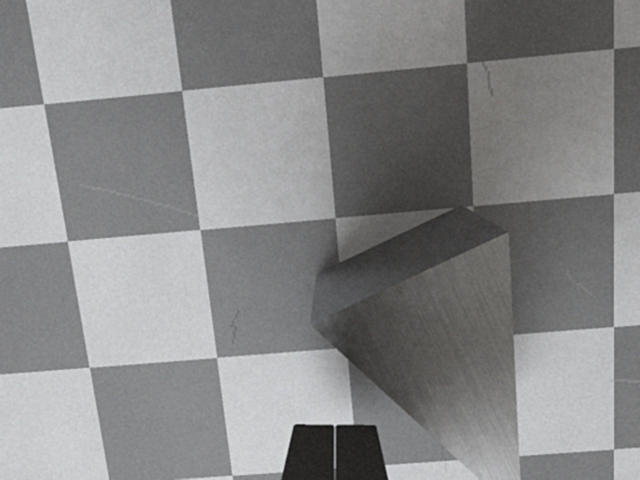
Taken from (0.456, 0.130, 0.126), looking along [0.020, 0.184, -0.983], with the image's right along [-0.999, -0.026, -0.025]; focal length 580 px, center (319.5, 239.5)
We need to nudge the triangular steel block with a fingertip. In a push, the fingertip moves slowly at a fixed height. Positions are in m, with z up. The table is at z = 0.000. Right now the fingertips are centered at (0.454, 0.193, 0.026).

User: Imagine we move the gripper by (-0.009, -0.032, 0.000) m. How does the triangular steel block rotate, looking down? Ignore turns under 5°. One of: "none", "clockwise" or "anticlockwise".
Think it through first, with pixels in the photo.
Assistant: The push goes from (334, 474) to (388, 311).
In the photo, it goes mostly up.
The center of mass is at (430, 328). Projected to the push's height, it's at (438, 344).
The push's line passes left of the center of mass.
Pushing up, left of the center of mass, turns it clockwise.
Answer: clockwise
